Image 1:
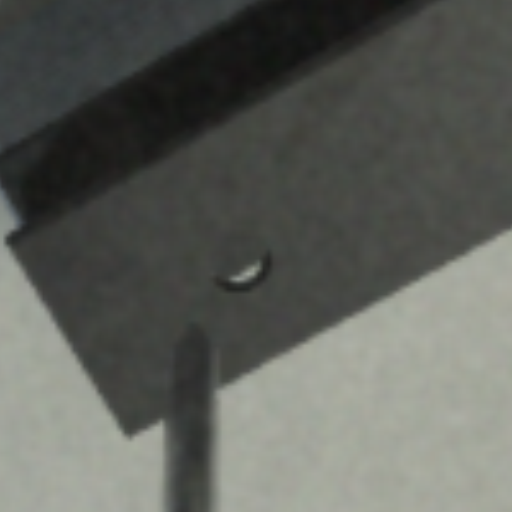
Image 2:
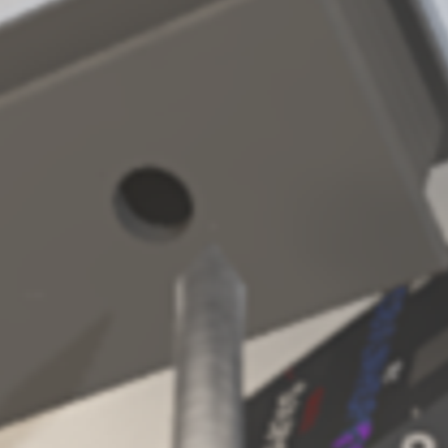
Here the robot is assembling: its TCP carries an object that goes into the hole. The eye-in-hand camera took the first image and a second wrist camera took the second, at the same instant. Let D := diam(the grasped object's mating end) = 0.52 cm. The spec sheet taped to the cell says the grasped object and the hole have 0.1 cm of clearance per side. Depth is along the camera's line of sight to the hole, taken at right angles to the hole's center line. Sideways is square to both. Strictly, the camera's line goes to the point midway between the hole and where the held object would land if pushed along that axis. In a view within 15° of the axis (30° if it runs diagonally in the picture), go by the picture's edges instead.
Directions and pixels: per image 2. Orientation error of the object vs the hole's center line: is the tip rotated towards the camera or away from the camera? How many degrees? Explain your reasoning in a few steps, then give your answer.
Tip at (210, 246)
20 mm back along its center line: (208, 368)
If it were straight, that would be at (159, 369)
The difference has a component of 18.9 px towards the camera
At about 11.52 px/mm, that's 18.9 / 11.52 = 1.6 mm
Its back end leans asin(1.6 / 20) = 5° that way, so its tip points away from the camera
Answer: away, 5°
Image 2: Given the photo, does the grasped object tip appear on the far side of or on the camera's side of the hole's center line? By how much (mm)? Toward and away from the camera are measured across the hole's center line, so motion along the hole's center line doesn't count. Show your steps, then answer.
Image 2: tip at (210, 246), hole at (153, 205)
Image 1: tip at (193, 324), hole at (240, 262)
Let g be the gap along the axis, d the offset away from image 2's camera, and s the offset to the right in image 2
s ≈ 5.8 mm
In image 2 it looks 0.8 mm out along the axis: 0.48 g + 0.88 d - 0.03 s = 0.8
In image 1 it looks 3.4 mm out along the axis: 0.43 g - 0.6 d - 0.67 s = 3.4
Solving: g = 10.5 mm, d = -4.6 mm
Answer: camera's side, 4.6 mm
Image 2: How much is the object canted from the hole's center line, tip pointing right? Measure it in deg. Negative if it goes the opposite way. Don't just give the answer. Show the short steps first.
Tip at (210, 246)
20 mm back along its center line: (208, 368)
If it were straight, that would be at (159, 369)
The difference has a component of 44.1 px right
At about 13.49 px/mm, that's 44.1 / 13.49 = 3.3 mm
Its back end leans asin(3.3 / 20) = 9° that way, so its tip points left
Answer: -9
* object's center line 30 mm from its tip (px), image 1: (191, 469)
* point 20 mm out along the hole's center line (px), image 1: (278, 340)
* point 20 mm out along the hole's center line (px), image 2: (99, 317)
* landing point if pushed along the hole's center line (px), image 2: (234, 189)
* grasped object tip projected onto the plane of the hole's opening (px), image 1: (177, 285)
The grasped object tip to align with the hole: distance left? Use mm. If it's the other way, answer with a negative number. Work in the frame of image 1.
-7.3
